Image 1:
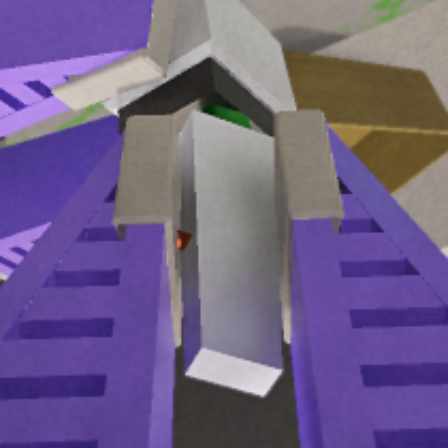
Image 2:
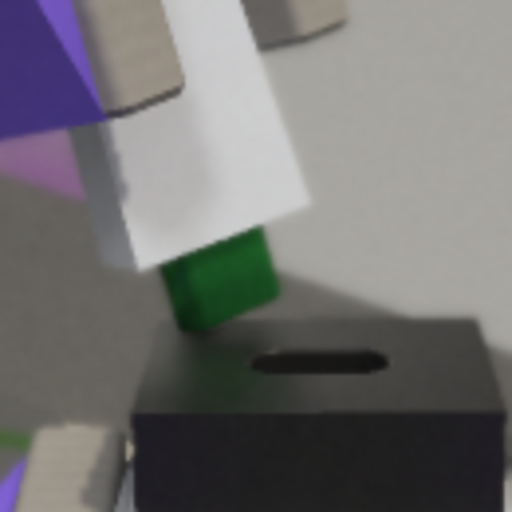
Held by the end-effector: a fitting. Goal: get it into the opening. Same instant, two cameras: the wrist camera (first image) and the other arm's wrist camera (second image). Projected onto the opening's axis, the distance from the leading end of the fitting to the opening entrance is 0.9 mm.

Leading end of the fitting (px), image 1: [225, 118]
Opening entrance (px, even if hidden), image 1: [209, 151]
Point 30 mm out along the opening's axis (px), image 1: [241, 367]
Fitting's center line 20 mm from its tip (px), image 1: [229, 227]
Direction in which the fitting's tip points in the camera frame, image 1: [-0.02, -0.51, 0.86]
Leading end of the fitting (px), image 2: [231, 312]
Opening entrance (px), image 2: [319, 361]
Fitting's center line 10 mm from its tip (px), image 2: [181, 150]
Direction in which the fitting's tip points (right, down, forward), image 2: [0.26, 0.93, 0.27]
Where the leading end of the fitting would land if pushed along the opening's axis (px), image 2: [231, 327]
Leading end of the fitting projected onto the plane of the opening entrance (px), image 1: [224, 112]
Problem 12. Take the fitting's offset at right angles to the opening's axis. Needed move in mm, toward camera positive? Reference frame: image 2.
6 mm
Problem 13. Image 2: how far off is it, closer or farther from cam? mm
farther, 6 mm
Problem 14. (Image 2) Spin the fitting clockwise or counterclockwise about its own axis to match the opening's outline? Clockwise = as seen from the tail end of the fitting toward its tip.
Clockwise
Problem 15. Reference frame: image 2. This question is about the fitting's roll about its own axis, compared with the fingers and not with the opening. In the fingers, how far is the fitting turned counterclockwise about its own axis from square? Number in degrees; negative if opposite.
-25
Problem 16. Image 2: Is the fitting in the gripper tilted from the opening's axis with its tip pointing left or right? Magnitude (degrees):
15 degrees right
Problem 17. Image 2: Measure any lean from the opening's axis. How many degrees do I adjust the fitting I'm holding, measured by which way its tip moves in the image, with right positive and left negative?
-15°
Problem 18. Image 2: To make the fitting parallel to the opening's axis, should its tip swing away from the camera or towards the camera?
Away
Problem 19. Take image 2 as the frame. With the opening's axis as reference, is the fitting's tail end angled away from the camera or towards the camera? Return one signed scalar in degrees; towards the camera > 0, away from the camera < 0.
-4
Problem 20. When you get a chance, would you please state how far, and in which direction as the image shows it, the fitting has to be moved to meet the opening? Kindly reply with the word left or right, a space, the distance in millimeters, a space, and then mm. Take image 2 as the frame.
right 5 mm
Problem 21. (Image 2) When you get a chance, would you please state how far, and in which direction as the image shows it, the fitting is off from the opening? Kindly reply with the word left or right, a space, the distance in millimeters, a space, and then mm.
left 5 mm
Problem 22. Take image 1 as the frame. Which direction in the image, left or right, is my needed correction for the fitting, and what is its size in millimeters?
Left, 3 mm
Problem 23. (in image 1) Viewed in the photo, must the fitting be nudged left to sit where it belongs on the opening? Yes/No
Yes
